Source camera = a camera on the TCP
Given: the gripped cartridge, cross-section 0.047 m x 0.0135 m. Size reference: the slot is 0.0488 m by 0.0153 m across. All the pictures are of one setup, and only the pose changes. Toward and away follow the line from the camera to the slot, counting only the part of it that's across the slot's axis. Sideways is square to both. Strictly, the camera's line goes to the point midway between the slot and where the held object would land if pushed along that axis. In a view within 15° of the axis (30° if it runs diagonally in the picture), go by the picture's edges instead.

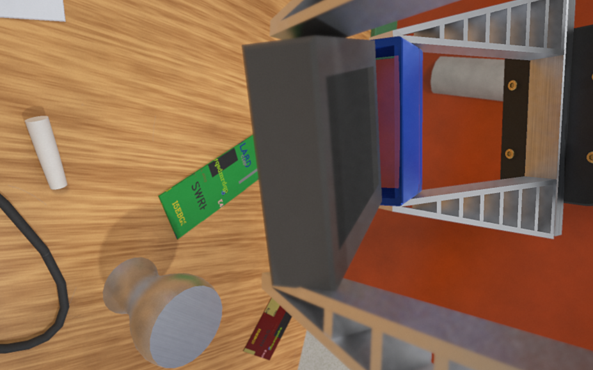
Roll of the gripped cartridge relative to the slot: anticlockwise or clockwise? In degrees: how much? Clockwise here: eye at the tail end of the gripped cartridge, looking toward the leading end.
0 degrees
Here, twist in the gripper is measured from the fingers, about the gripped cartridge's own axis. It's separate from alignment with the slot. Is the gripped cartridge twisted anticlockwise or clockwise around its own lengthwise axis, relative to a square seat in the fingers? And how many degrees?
2 degrees anticlockwise
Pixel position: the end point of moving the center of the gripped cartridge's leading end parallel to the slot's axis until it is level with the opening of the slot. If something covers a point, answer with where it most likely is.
(372,124)

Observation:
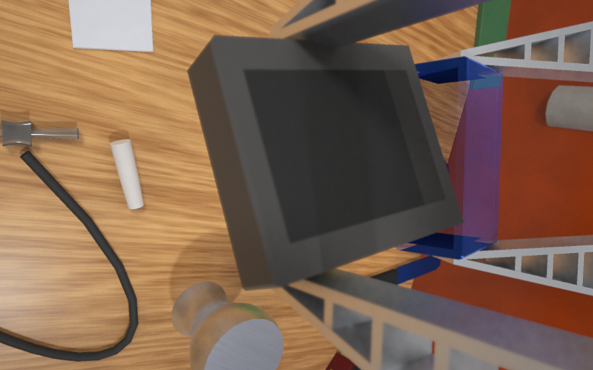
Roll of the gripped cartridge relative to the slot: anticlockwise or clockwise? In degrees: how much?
18 degrees anticlockwise
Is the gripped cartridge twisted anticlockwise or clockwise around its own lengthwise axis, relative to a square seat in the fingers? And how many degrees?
16 degrees anticlockwise
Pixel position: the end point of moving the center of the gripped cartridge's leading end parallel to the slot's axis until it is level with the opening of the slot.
(429,141)

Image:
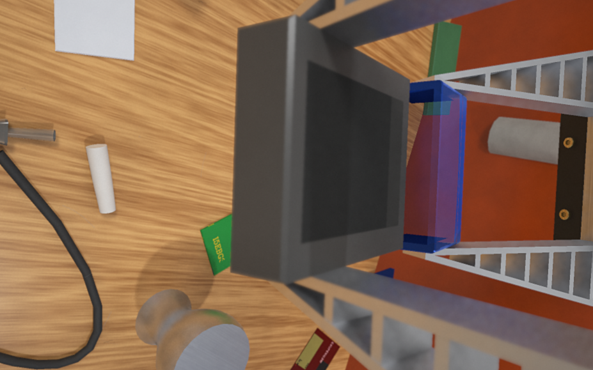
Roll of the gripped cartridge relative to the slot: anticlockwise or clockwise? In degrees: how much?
0 degrees
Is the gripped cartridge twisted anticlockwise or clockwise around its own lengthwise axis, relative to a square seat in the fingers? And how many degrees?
0 degrees
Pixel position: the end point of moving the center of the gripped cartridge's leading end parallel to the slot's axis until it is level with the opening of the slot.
(406,166)

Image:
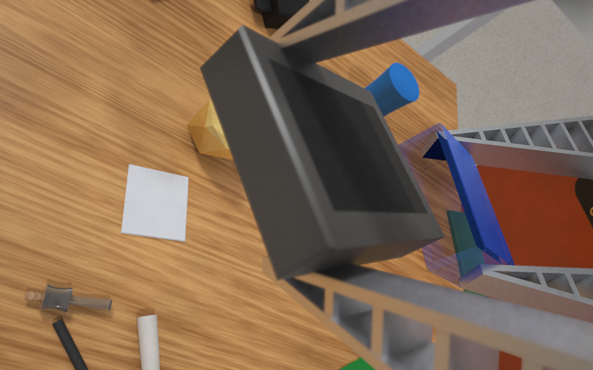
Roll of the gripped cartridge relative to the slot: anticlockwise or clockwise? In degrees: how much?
4 degrees anticlockwise
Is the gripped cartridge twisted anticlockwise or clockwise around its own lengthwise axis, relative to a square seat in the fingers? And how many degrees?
31 degrees anticlockwise
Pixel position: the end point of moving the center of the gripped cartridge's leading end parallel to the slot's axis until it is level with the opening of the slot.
(443,214)

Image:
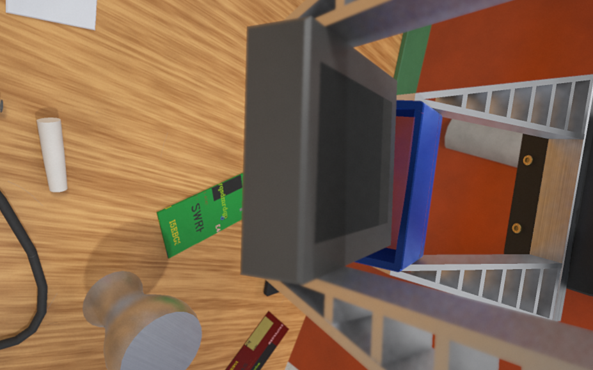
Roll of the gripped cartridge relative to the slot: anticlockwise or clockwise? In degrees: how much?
5 degrees anticlockwise
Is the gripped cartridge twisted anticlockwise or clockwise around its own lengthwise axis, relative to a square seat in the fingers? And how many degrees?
0 degrees
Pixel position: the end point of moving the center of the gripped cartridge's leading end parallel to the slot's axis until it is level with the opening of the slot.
(384,164)

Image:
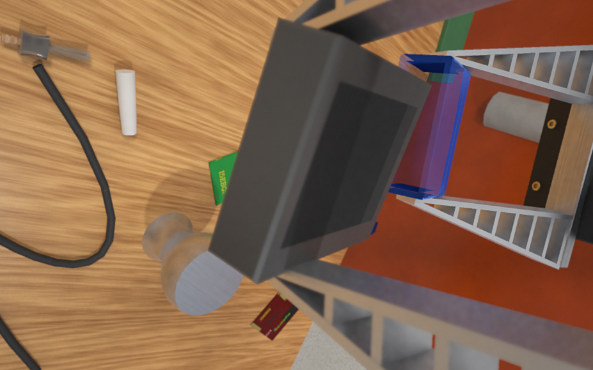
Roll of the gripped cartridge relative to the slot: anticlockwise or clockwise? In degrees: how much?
12 degrees clockwise
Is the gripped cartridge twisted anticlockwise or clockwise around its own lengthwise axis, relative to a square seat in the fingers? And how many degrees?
22 degrees clockwise
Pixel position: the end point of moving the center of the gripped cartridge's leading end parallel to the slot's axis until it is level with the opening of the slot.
(425,161)

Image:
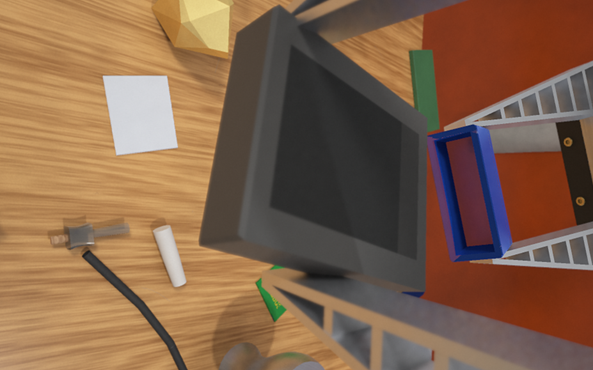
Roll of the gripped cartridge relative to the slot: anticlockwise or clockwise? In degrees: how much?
2 degrees clockwise
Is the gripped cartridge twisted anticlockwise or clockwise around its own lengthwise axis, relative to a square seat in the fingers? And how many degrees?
12 degrees anticlockwise
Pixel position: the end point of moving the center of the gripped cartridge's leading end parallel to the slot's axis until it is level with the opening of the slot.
(463,188)

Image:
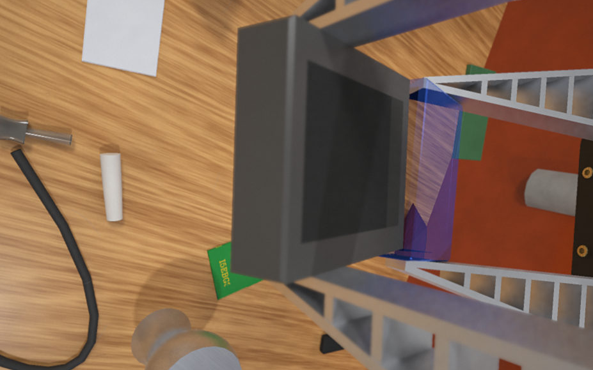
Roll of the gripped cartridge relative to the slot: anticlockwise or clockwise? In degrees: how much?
0 degrees
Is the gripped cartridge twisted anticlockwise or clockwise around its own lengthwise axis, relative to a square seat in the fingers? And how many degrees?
0 degrees
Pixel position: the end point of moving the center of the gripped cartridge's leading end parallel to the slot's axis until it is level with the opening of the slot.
(394,168)
